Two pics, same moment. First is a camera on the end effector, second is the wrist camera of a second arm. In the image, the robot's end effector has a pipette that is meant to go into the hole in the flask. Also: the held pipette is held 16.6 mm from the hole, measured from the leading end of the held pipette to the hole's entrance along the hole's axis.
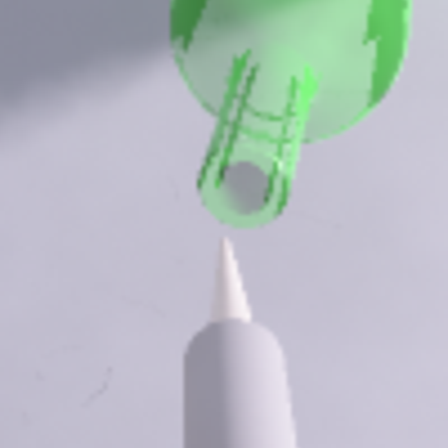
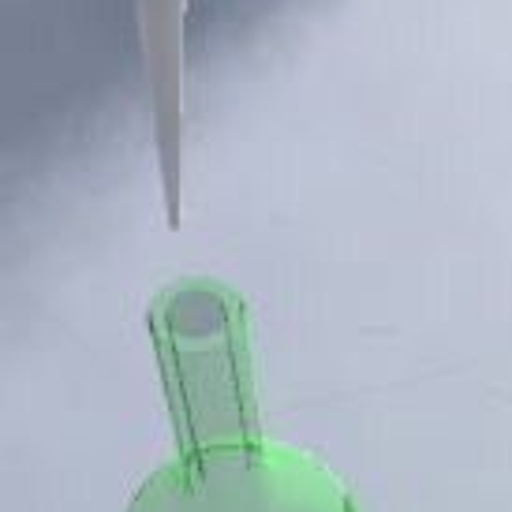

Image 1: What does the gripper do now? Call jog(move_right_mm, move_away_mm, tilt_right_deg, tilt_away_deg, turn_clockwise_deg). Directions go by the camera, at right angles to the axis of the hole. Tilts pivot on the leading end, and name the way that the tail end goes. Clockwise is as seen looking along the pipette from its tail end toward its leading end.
jog(0.5, 0.2, -7, 10, 0)
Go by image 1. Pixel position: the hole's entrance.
[243, 188]
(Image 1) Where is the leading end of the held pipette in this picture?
[224, 242]
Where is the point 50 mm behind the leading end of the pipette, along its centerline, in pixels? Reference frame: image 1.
[237, 414]
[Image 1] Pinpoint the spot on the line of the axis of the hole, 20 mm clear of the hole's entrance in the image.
[223, 257]
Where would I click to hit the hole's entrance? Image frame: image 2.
[195, 313]
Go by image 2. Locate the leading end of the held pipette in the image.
[174, 226]
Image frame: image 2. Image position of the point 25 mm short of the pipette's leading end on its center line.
[161, 33]
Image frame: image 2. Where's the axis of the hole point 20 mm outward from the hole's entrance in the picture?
[175, 207]
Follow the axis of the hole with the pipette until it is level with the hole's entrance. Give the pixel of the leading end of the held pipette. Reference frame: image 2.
[191, 313]
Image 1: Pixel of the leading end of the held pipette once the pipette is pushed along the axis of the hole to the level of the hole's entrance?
[240, 186]
